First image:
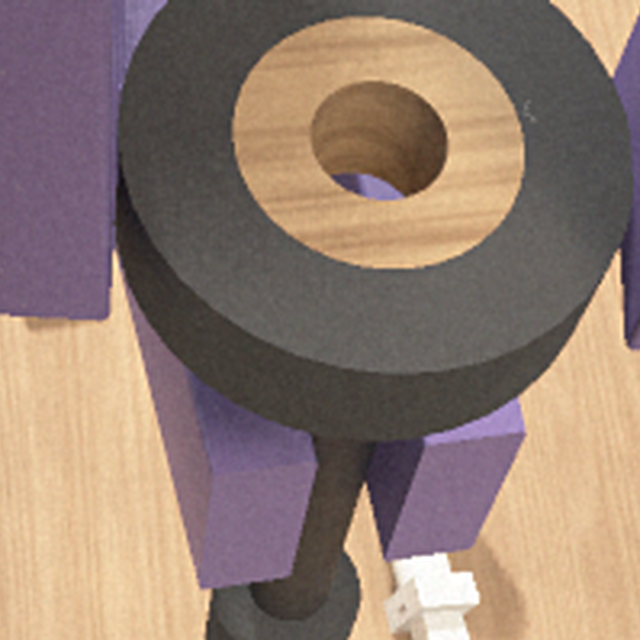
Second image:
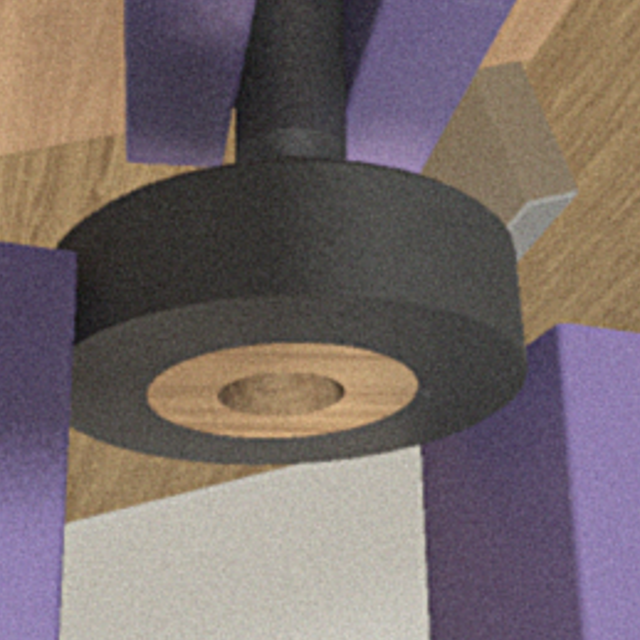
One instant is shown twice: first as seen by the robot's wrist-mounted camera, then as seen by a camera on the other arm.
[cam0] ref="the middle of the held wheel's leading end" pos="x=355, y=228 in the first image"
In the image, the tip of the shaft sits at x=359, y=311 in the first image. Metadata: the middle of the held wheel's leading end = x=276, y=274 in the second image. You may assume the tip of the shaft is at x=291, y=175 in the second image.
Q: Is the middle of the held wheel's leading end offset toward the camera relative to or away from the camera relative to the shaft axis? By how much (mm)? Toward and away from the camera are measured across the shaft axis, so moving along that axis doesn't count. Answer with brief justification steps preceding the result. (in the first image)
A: The first image: leading end at x=355, y=228, shaft at x=359, y=311
The second image: leading end at x=276, y=274, shaft at x=291, y=175
Let g be the gap along the axis, d the offset away from the first image's camera, and s the offset to the right in the first image
s ≈ -1.8 mm
In the first image it looks 5.7 mm out along the axis: 0.55 g + 0.83 d + 0.01 s = 5.7
In the second image it looks 7.5 mm out along the axis: 0.86 g - 0.42 d + 0.28 s = 7.5
Solving: g = 9.6 mm, d = 0.5 mm
Final answer: Away, 0.5 mm

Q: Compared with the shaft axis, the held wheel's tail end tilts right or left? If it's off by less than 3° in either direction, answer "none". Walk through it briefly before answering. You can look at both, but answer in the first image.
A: Leading end at x=355, y=228
10 mm back along its center line: x=379, y=140
If it were straight, that would be at x=375, y=140
The difference has a component of 3.9 px right
At about 14.52 px/mm, that's 3.9 / 14.52 = 0.3 mm
Its tail end leans asin(0.3 / 10) = 2° that way, so its leading end points left
Final answer: none

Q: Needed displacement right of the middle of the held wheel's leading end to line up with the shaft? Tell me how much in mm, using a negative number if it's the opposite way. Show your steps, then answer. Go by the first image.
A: Leading end at x=355, y=228, shaft at x=359, y=311
Gap along the axis ≈ 9.5 mm
Pushed straight on, it lands at x=338, y=300
Its miss has a component of 22.8 px left
Scale that way ≈ 12.47 px/mm
Offset = 22.8 / 12.47 = 1.8 mm
Final answer: 1.8
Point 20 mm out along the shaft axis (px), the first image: x=401, y=148
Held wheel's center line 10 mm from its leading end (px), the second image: x=280, y=393
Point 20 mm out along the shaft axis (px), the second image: x=294, y=405
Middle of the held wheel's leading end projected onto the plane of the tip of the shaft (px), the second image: x=275, y=167

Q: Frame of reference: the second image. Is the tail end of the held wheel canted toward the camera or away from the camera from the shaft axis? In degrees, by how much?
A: Away, 1°

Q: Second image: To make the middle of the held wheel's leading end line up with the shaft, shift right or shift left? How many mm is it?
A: Right, 1.2 mm

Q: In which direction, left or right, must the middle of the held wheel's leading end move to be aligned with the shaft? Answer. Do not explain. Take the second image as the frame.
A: Right

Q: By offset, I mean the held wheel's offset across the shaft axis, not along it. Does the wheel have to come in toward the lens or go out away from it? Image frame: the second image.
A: out

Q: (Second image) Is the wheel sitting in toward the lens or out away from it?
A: in
